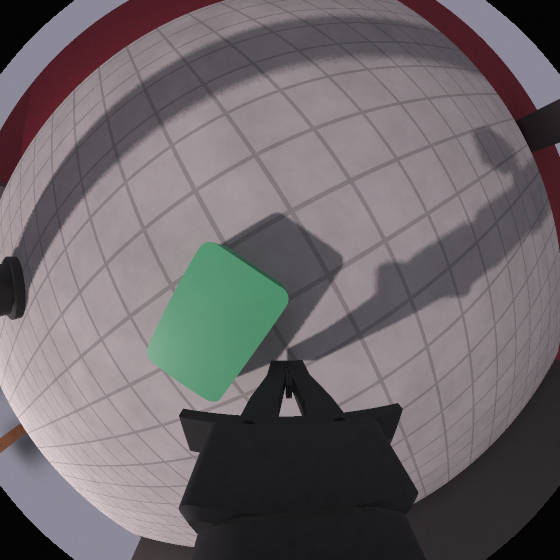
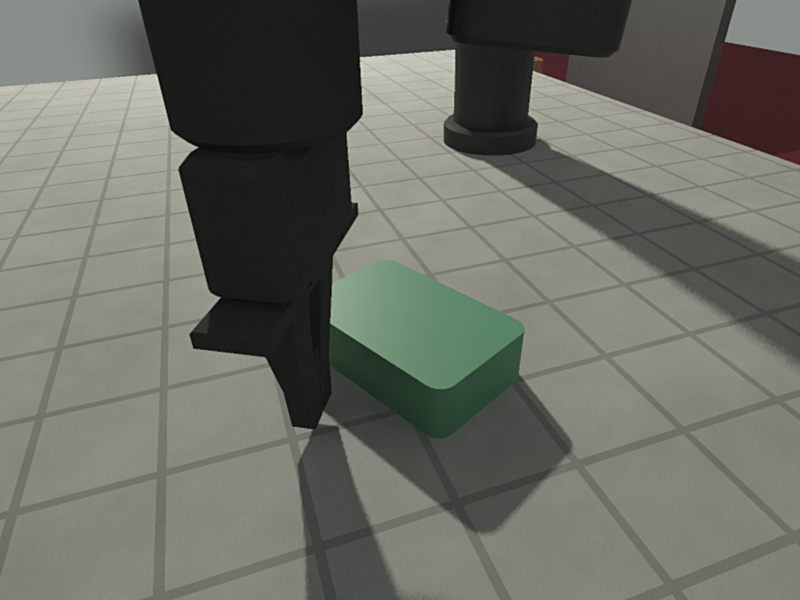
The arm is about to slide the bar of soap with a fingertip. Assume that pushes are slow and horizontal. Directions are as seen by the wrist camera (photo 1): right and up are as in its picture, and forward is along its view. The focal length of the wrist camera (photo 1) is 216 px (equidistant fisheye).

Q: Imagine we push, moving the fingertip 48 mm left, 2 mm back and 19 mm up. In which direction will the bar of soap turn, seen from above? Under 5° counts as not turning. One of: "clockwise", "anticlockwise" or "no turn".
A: clockwise
